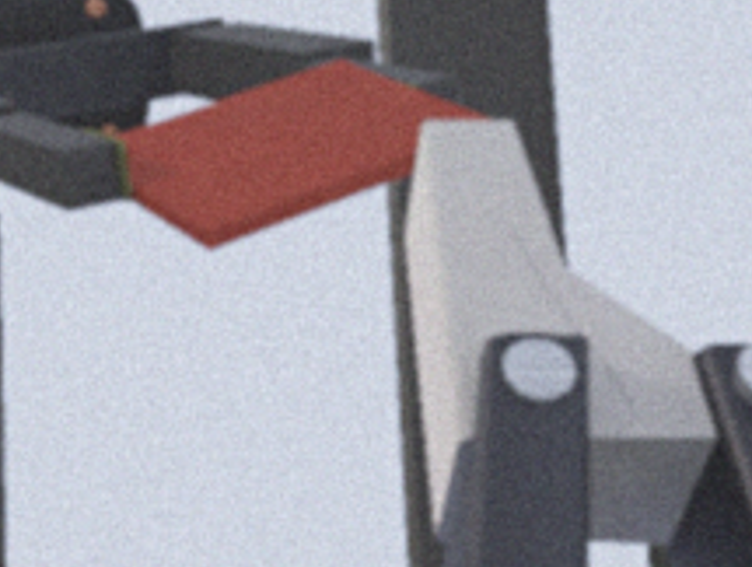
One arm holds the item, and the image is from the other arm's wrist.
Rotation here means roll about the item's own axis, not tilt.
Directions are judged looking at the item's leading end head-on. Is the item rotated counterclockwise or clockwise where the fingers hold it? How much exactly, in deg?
Counterclockwise, 7.2°
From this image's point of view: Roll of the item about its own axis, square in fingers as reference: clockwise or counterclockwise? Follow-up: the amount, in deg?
Counterclockwise, 7.2°
